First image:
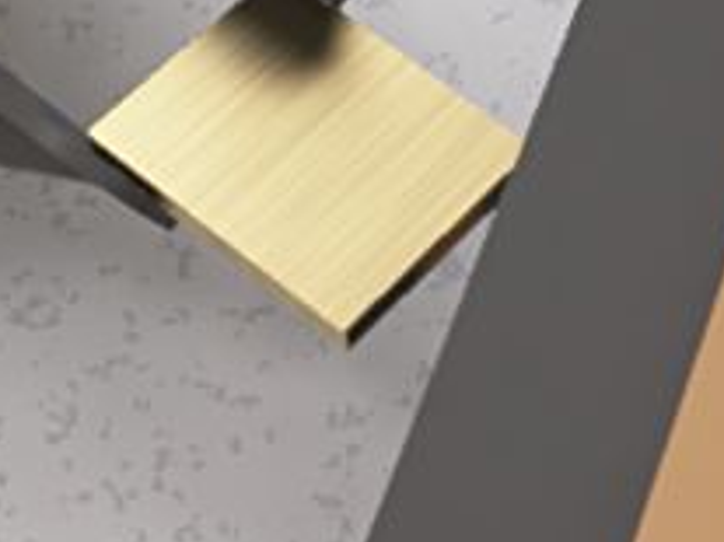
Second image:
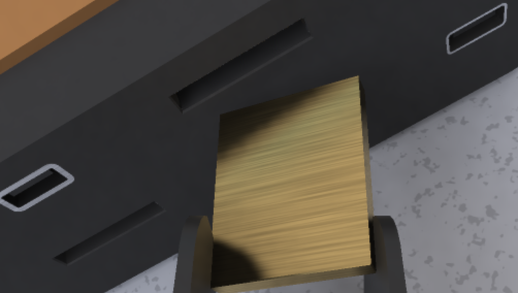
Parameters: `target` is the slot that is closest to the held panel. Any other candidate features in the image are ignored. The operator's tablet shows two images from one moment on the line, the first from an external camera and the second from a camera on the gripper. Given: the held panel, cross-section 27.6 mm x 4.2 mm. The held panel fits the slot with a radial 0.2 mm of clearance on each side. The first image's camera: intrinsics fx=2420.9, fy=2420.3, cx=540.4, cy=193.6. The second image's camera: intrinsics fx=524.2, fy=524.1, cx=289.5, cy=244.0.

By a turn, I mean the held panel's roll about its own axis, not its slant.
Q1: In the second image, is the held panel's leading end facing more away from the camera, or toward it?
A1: Away

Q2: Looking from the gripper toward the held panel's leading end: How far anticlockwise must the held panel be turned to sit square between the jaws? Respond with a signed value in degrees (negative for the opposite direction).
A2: -22.8
